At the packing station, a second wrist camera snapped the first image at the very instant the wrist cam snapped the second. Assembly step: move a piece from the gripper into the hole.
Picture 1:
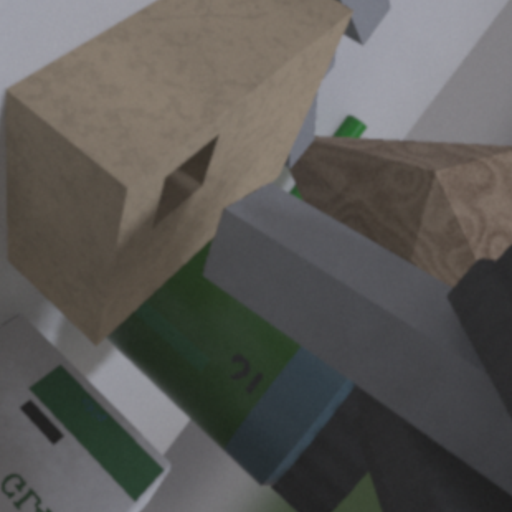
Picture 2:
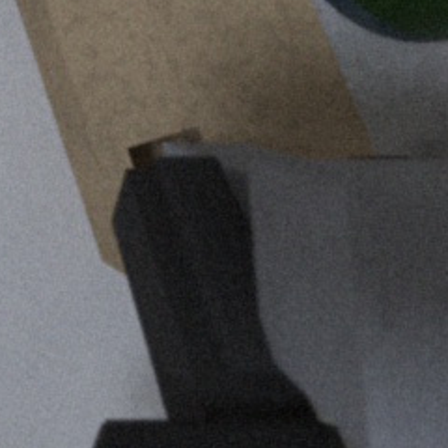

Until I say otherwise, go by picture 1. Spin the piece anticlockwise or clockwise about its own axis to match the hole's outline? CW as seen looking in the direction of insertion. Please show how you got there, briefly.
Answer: Across its leading end, its midline runs from (224, 254) to (244, 196)
Matched to the hole, that would run from (230, 250) to (238, 200)
So it's rolled about 16° clockwise
Answer: anticlockwise
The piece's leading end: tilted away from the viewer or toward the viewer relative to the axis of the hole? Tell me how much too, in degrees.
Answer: away, 8 degrees
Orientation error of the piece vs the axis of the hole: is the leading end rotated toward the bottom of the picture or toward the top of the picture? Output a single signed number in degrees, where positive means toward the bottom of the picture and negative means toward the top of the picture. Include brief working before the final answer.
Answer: Leading end at (234, 226)
30 mm back along its center line: (412, 340)
If it were straight, that would be at (401, 355)
The difference has a component of 18.1 px toward the top of the picture
At about 7.13 px/mm, that's 18.1 / 7.13 = 2.5 mm
Its back end leans asin(2.5 / 30) = 5° that way, so its leading end points toward the bottom of the picture
Answer: 5
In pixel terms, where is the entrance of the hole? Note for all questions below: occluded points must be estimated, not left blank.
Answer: (185, 181)
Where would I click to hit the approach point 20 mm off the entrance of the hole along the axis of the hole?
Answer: (283, 257)
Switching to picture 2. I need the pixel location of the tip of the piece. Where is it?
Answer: (204, 181)
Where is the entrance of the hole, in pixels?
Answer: (175, 174)
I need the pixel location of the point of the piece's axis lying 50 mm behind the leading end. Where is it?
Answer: (331, 244)
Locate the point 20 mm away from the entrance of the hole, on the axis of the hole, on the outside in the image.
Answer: (223, 182)
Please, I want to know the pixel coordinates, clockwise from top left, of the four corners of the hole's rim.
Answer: (126, 148), (196, 126), (224, 201), (153, 224)
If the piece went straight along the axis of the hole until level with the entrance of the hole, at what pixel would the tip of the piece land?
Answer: (179, 177)
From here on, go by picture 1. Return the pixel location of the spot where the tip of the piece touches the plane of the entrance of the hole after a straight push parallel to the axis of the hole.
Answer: (182, 186)
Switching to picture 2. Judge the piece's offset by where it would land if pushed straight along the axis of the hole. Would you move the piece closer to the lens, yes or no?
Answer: Yes
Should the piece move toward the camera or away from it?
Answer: toward
